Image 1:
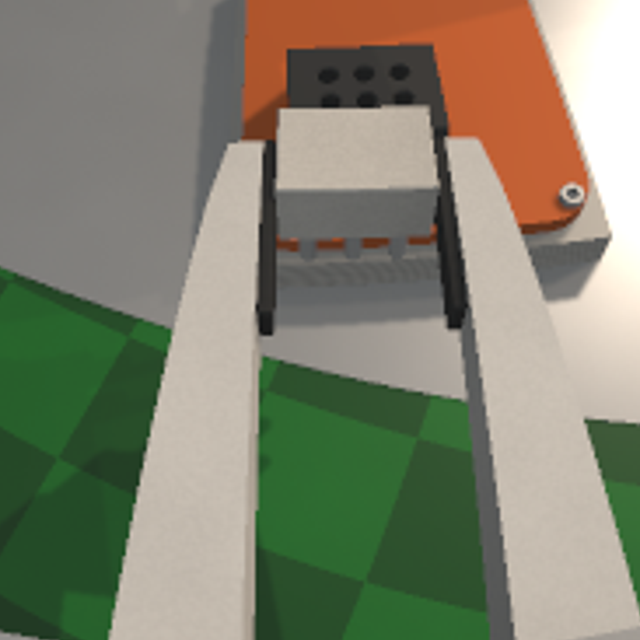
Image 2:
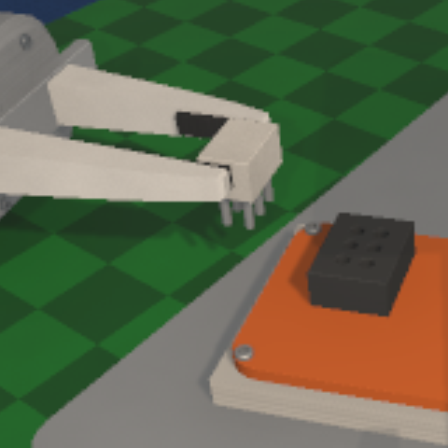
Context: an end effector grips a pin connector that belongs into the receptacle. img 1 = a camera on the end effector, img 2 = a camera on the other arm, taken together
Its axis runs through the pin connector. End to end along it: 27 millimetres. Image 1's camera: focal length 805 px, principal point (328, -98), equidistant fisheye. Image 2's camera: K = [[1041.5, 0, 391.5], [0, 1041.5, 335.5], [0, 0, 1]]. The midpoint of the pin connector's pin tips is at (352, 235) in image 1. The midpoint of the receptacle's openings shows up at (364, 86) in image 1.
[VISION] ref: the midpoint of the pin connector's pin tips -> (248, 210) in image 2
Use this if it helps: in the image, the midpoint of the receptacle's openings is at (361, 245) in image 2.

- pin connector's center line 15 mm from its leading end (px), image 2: (242, 172)
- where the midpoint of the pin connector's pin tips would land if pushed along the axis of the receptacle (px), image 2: (250, 220)
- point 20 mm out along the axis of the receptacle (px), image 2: (358, 193)
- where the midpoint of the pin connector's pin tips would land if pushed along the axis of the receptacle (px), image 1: (351, 245)
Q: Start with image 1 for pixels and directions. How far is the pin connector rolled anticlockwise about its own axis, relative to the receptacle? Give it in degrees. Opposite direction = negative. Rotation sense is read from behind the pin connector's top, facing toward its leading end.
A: -2
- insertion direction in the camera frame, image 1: [0.00, 0.82, 0.57]
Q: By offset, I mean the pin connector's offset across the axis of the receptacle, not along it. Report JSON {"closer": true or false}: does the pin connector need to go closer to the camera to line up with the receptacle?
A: {"closer": false}
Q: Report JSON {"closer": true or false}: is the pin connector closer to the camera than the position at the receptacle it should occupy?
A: {"closer": true}
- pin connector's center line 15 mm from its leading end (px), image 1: (353, 189)
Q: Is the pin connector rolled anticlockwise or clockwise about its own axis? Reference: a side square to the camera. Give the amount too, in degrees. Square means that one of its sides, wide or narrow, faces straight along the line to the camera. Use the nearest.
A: anticlockwise, 4°
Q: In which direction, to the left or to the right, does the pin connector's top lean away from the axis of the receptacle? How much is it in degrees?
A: 0°
